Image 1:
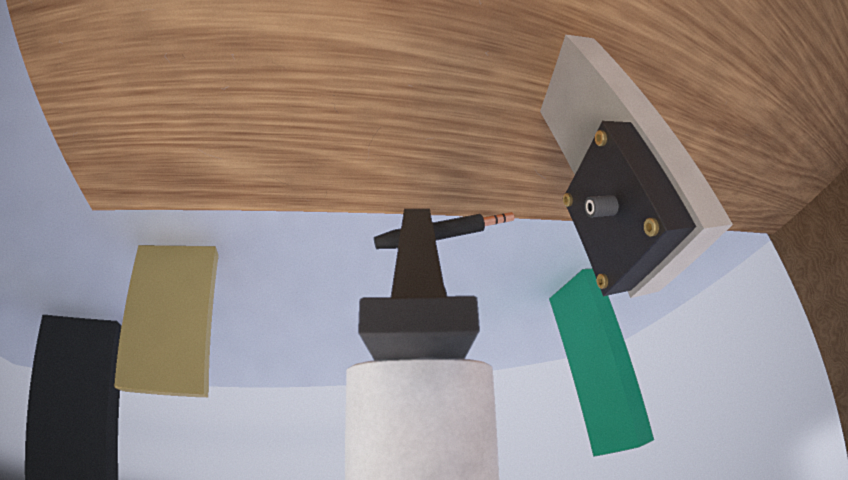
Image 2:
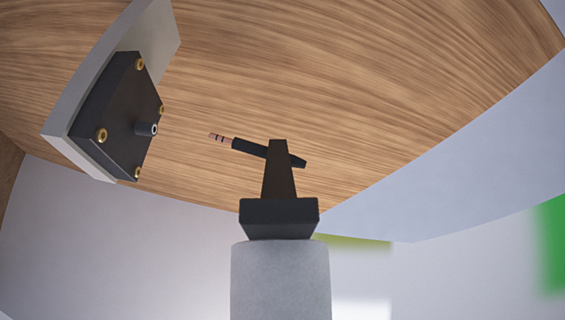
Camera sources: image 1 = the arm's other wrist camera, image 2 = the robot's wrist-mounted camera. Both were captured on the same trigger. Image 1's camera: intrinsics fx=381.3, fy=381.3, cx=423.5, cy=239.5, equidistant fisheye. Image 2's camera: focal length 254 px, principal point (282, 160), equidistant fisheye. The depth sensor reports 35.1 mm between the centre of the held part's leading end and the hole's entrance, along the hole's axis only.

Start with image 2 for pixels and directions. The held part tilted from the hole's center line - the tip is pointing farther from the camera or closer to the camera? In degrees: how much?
Farther, 1.0°
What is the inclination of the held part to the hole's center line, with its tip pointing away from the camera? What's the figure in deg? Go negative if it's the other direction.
1.0
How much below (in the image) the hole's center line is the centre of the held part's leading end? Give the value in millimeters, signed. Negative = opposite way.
-0.5
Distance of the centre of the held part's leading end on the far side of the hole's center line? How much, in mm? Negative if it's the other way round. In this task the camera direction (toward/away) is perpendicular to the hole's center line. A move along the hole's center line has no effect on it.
-1.5
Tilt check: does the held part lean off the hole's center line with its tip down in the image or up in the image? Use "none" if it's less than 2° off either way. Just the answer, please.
Up
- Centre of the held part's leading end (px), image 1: (513, 216)
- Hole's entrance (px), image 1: (590, 207)
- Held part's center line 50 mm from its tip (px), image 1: (386, 240)
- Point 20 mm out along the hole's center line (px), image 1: (548, 210)
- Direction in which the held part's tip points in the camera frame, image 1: [0.94, -0.19, 0.28]
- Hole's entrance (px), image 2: (154, 129)
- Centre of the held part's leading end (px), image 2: (209, 135)
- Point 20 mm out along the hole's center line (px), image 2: (184, 133)
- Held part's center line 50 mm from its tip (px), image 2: (298, 162)
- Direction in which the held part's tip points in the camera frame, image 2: [-0.95, -0.30, 0.00]
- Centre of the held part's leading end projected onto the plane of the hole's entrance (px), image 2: (153, 128)
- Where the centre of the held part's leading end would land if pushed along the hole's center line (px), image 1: (588, 209)
